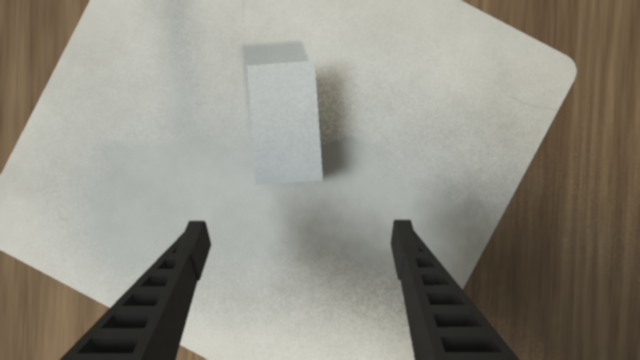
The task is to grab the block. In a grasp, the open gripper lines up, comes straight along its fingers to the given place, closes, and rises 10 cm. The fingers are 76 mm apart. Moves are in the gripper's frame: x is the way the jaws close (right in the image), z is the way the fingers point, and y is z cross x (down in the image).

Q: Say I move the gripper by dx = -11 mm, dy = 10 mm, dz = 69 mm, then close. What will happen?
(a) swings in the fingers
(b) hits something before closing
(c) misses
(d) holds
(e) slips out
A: d
